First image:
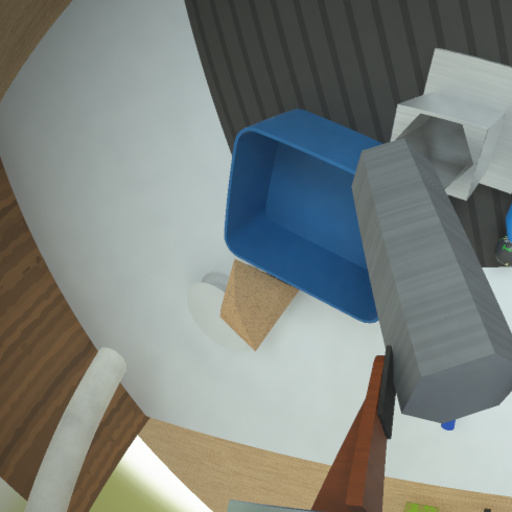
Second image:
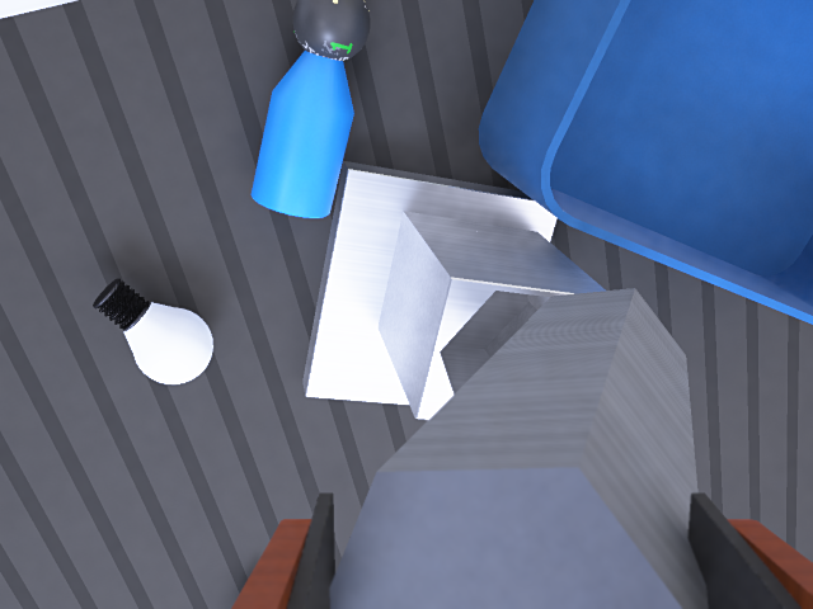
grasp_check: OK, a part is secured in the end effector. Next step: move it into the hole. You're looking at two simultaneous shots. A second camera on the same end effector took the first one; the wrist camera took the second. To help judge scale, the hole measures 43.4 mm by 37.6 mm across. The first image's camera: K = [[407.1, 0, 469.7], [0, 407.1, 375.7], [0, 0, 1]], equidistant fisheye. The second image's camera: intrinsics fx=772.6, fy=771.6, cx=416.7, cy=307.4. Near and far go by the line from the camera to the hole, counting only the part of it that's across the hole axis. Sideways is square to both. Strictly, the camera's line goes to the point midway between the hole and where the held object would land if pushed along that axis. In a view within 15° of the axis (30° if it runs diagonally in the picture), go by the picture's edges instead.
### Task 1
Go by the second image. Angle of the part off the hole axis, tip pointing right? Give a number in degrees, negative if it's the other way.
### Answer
14

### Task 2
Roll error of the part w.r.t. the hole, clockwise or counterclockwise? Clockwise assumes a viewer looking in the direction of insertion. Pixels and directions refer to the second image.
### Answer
Counterclockwise

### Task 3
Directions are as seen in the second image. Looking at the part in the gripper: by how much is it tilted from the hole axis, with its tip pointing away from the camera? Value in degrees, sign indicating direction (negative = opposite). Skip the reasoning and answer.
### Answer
31
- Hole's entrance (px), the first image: (432, 152)
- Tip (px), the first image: (391, 173)
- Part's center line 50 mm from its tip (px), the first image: (412, 235)
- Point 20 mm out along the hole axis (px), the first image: (419, 162)
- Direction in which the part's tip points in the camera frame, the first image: [-0.30, -0.84, 0.46]
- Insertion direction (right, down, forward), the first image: [0.22, -0.70, 0.68]
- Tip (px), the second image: (600, 361)
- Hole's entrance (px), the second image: (515, 359)
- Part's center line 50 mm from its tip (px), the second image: (577, 421)
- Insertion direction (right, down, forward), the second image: [-0.22, -0.40, 0.89]
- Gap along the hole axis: 17.9 mm
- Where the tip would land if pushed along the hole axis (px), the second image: (571, 330)
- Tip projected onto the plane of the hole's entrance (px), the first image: (404, 163)
